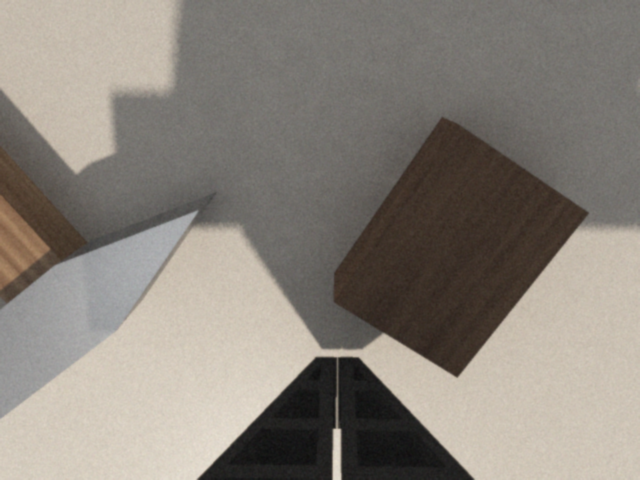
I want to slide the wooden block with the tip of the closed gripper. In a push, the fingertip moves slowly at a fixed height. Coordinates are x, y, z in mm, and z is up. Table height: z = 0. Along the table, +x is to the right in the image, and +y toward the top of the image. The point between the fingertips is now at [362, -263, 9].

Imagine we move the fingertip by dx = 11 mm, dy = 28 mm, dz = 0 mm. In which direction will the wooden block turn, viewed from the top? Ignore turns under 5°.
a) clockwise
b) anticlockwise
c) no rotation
a

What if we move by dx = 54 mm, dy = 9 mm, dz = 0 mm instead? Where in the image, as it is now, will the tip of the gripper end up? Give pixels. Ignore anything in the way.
[549, 344]

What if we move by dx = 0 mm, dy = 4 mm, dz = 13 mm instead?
[337, 385]
